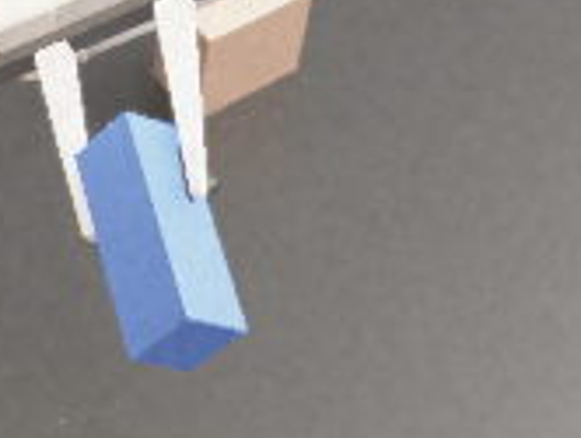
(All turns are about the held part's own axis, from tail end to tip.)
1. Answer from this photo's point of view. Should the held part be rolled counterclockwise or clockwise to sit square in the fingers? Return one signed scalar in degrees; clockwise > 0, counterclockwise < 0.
23.6
